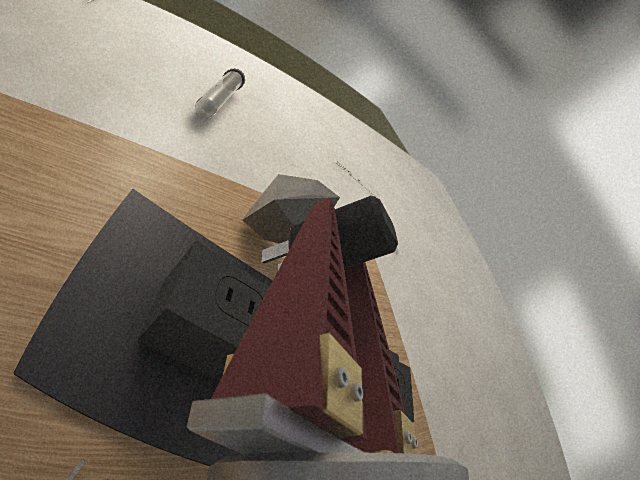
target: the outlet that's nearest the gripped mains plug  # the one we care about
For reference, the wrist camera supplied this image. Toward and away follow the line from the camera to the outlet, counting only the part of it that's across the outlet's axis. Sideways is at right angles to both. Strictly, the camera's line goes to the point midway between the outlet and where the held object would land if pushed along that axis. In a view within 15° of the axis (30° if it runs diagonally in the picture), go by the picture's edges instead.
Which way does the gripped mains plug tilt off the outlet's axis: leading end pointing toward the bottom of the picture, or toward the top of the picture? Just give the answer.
up
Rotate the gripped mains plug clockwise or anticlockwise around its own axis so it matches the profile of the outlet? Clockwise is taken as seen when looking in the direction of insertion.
clockwise
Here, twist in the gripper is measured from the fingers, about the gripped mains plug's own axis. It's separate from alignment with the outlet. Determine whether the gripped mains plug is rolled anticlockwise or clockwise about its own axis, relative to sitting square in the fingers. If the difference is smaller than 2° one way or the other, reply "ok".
anticlockwise
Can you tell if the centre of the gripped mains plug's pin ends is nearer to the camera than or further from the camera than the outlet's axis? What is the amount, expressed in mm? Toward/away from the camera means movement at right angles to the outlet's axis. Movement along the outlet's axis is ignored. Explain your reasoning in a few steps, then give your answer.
Leading end at (270, 264), outlet at (241, 301)
Gap along the axis ≈ 24.4 mm
Pushed straight in, it lands at (241, 288)
Its miss has a component of 8.1 px further from the camera
Scale that way ≈ 1.51 px/mm
Offset = 8.1 / 1.51 = 5.4 mm
So: 5.4 mm further
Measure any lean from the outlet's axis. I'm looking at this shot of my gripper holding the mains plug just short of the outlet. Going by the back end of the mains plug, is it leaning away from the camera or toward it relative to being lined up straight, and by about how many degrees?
Away from the camera, 11°
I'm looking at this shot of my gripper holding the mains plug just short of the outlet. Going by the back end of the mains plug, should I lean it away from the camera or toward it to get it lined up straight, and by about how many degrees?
Toward the camera, 11°
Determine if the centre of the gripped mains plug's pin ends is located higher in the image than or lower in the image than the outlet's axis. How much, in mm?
4.7 mm higher
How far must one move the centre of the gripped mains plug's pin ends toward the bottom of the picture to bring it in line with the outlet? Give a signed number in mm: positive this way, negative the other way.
4.7
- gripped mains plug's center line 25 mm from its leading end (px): (320, 246)
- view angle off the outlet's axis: 42°
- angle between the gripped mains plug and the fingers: 90°
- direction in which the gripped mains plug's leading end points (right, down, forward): [-0.88, 0.32, 0.35]
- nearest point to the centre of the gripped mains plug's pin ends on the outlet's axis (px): (270, 277)
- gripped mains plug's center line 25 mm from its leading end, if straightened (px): (307, 233)
